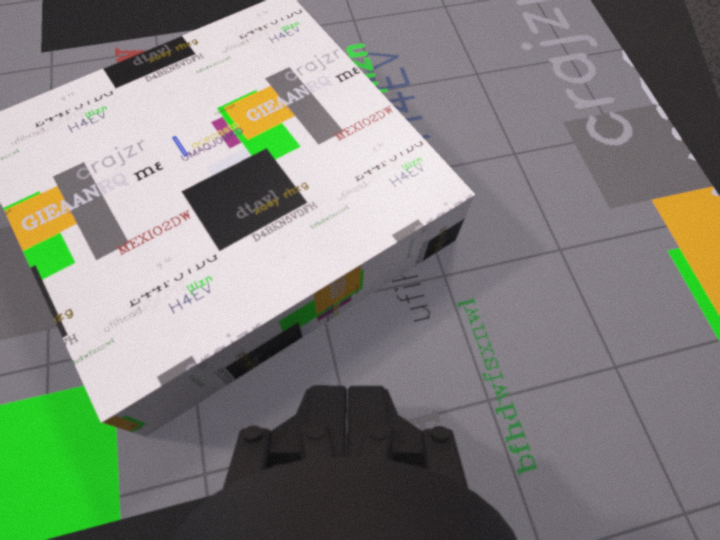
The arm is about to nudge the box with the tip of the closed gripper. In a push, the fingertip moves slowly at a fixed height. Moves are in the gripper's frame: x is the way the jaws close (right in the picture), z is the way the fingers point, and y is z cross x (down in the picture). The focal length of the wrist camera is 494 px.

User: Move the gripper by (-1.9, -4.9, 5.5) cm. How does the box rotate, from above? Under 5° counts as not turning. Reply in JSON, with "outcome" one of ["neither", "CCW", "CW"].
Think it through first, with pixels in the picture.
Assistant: The push goes from (347, 418) to (294, 202).
In the picture, it goes mostly up.
The center of mass is at (225, 186). Projected to the push's height, it's at (228, 195).
The push's line passes right of the center of mass.
Pushing up, right of the center of mass, turns it counterclockwise.
Answer: {"outcome": "CCW"}

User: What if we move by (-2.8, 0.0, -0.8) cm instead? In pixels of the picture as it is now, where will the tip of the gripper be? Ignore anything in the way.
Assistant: (243, 438)

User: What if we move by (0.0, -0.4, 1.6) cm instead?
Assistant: (347, 374)

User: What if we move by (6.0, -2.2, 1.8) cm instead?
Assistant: (542, 323)

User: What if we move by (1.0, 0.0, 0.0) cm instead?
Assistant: (380, 418)
